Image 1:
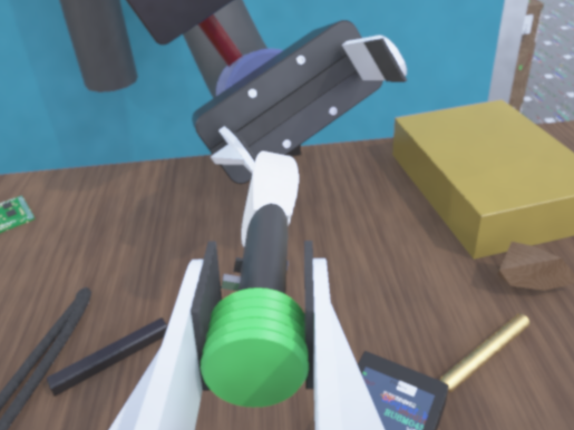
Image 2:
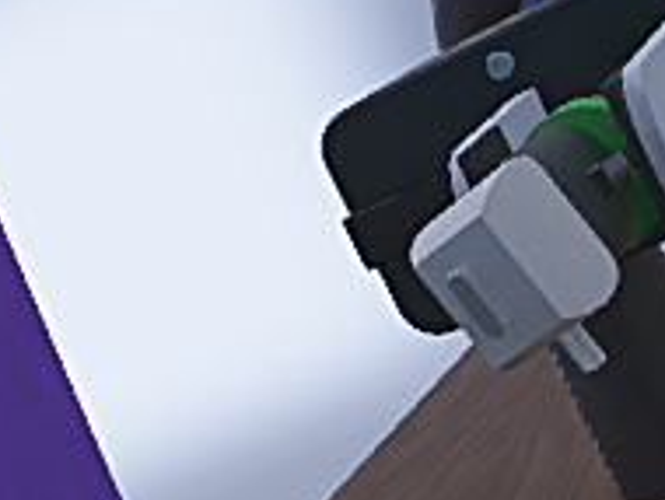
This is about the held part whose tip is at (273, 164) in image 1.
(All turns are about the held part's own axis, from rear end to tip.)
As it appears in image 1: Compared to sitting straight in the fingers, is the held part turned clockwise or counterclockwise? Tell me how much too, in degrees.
Clockwise, 13 degrees

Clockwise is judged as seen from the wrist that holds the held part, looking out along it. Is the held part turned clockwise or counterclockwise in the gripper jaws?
Clockwise
